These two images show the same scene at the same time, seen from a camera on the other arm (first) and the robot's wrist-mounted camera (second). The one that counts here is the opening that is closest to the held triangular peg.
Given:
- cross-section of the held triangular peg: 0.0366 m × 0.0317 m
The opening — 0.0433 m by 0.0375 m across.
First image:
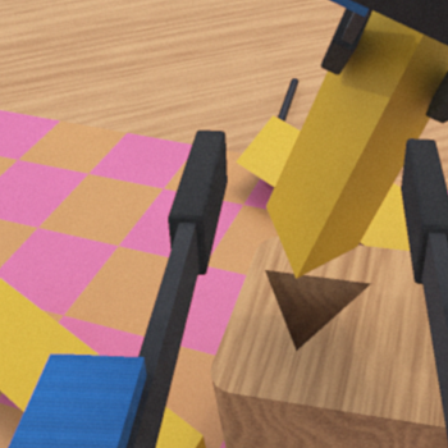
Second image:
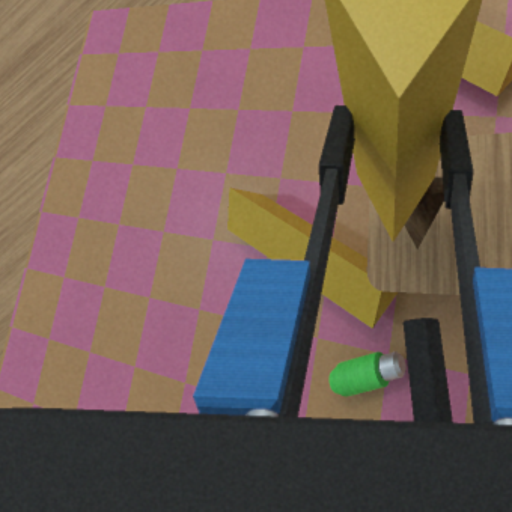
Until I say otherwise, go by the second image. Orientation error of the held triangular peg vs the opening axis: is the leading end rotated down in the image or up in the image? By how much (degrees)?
16.1° down
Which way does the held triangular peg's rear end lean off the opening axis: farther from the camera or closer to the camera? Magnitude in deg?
18.8° closer
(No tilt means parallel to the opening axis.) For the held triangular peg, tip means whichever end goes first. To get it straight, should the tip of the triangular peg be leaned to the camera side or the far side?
Lean it 18.8° to the camera side.
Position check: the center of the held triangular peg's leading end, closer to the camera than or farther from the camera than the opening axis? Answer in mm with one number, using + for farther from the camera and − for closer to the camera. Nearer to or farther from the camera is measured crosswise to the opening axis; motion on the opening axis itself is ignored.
-0.7
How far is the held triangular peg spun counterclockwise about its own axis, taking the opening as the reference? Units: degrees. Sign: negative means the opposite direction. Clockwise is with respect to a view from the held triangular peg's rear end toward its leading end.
0.9
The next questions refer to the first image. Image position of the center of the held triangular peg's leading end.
(307, 242)
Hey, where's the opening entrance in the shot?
(310, 299)
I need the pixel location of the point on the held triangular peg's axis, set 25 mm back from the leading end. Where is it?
(335, 188)
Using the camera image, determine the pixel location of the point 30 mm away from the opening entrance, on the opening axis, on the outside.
(308, 242)
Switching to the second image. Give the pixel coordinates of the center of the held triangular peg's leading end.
(394, 197)
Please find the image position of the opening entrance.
(417, 201)
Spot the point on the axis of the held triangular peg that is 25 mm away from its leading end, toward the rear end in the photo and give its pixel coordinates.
(395, 179)
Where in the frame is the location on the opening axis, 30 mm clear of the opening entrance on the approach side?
(396, 193)
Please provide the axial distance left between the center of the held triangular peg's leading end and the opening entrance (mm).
31.5
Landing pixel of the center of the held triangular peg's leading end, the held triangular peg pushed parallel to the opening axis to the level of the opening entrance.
(417, 204)
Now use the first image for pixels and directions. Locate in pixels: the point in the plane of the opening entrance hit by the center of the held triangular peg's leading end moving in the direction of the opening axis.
(310, 303)
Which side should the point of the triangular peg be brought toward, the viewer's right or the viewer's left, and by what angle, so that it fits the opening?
The viewer's right, 24.3°
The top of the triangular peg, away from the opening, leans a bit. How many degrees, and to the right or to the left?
24.3° to the right
